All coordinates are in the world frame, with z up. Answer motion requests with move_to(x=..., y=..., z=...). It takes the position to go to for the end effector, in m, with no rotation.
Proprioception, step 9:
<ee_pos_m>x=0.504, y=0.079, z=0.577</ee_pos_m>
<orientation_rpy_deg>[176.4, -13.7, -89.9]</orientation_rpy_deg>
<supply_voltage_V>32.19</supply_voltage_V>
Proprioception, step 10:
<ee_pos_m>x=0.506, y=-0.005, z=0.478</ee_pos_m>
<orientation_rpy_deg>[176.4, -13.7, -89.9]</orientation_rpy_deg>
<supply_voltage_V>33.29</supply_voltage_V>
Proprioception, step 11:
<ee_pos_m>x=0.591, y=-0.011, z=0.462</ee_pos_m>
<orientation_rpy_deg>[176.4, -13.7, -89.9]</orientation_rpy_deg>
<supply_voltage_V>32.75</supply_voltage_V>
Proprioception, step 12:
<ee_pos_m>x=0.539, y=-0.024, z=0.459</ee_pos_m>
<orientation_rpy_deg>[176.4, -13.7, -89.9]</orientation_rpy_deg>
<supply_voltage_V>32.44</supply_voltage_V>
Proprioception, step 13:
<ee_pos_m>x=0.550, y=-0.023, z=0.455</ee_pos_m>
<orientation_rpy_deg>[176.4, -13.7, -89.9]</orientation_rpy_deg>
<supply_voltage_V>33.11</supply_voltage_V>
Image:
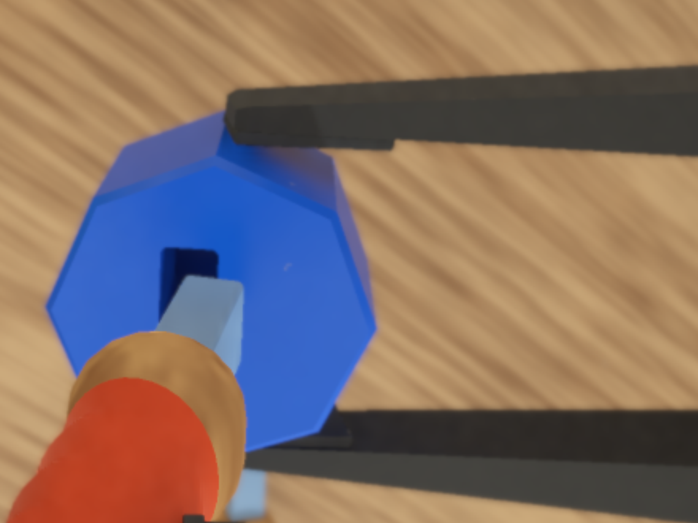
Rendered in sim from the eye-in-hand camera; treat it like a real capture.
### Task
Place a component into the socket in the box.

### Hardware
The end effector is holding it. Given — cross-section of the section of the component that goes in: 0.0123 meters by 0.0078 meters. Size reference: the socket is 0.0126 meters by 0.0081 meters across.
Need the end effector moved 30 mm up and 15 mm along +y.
move_to(x=0.550, y=-0.008, z=0.485)
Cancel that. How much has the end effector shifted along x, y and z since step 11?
x=-0.041, y=-0.012, z=-0.007
